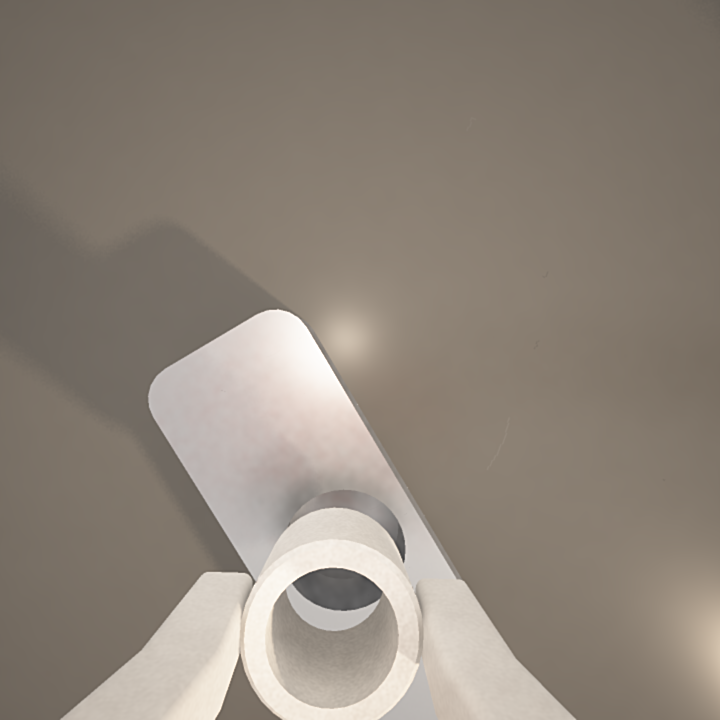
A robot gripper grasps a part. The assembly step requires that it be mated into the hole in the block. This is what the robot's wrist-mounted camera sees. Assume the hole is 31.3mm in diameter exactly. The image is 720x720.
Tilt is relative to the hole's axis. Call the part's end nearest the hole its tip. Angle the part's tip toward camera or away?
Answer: toward
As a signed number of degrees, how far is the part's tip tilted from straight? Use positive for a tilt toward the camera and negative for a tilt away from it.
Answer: -9°
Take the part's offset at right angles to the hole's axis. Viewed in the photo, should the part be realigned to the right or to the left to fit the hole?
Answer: Right
